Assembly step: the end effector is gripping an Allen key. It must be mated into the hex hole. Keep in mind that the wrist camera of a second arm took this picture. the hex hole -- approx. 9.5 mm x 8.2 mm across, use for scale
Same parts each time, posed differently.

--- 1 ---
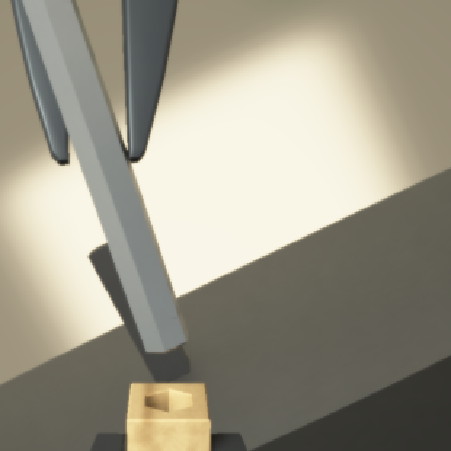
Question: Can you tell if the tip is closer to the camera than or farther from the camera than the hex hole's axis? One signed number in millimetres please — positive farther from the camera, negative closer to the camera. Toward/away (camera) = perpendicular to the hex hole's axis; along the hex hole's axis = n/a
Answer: +4.5

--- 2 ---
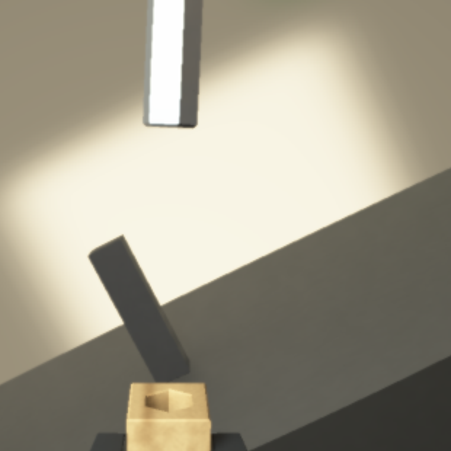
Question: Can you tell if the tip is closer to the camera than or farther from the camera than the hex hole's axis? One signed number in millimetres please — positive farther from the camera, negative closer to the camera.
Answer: -3.8

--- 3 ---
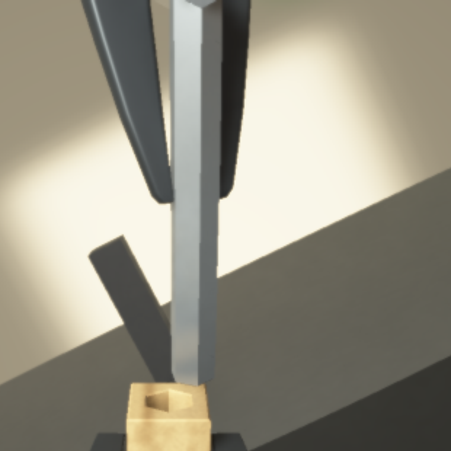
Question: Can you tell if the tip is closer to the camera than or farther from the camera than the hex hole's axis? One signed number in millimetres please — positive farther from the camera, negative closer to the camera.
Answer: +9.6

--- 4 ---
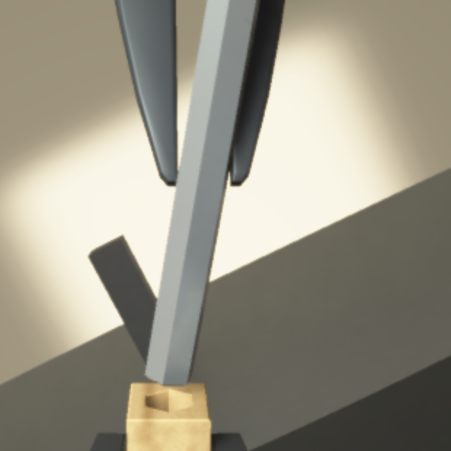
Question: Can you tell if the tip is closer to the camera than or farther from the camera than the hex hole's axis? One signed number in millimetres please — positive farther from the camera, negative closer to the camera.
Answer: -0.1

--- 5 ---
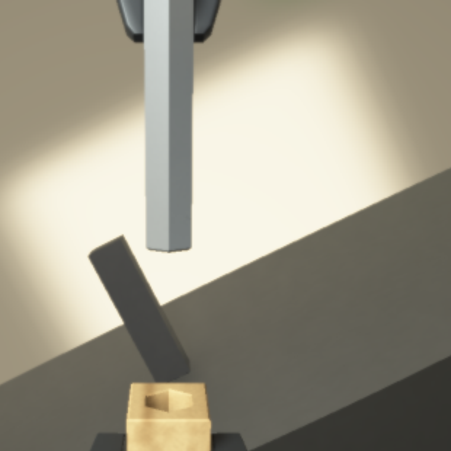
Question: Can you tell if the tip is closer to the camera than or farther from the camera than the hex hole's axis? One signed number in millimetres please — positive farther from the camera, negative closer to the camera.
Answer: 0.0

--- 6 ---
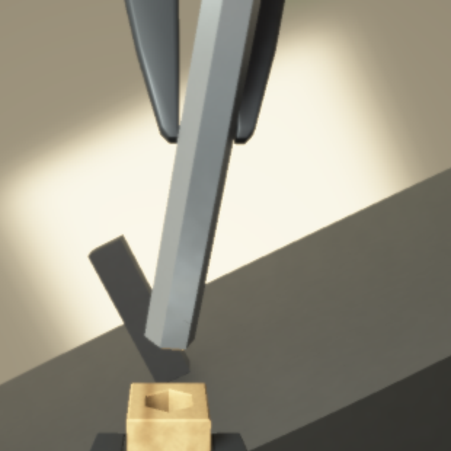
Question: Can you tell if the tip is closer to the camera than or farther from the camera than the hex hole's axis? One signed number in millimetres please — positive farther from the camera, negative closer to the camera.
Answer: -1.4

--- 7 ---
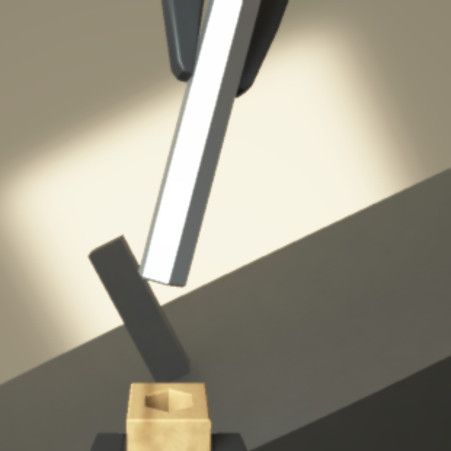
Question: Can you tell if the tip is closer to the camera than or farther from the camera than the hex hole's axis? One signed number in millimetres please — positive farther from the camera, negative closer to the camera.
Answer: +0.4

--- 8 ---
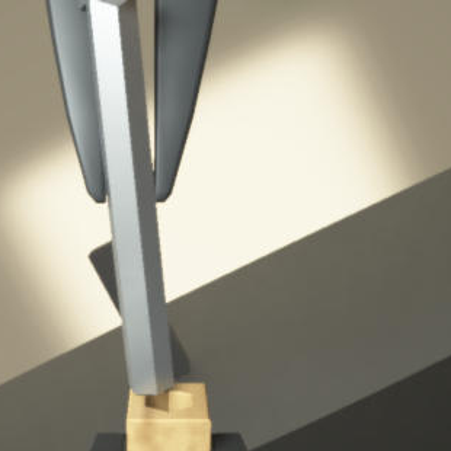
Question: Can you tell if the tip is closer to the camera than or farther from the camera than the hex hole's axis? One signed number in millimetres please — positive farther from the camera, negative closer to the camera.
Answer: +4.3
